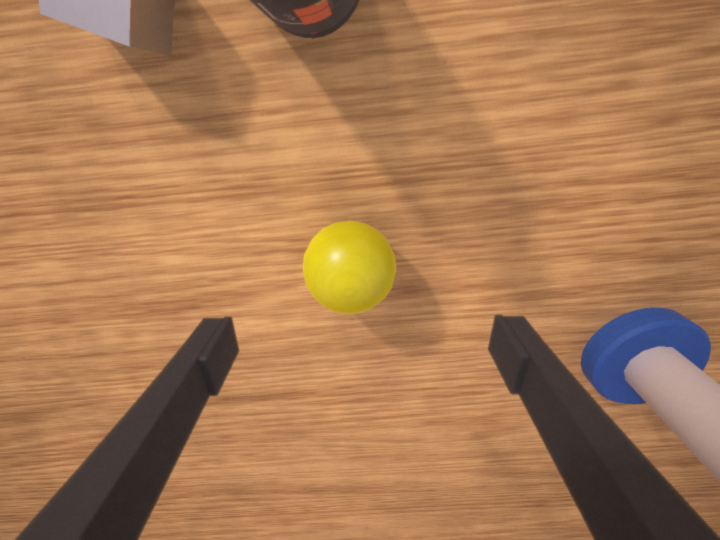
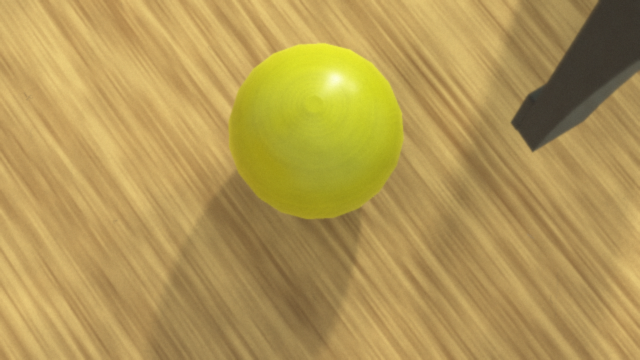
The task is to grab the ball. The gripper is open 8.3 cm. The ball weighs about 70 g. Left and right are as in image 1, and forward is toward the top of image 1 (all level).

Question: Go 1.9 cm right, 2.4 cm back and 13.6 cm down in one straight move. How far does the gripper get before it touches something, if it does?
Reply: About 9.2 cm
